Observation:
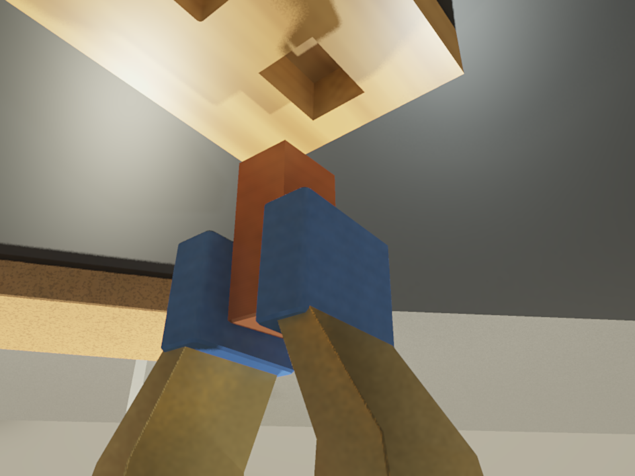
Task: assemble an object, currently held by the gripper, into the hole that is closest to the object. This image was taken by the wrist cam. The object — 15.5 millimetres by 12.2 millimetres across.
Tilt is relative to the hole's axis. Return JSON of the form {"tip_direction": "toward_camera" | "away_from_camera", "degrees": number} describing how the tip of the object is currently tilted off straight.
{"tip_direction": "toward_camera", "degrees": 3.4}

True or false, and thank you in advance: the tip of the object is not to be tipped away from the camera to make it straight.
False

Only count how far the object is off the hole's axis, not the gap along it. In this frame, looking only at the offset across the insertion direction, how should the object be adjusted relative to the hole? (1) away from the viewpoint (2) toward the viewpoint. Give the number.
2

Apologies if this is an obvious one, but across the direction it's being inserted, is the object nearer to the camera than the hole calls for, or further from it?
further

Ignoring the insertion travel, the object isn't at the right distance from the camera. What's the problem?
It's too far from the camera.

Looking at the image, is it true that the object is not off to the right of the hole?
Yes
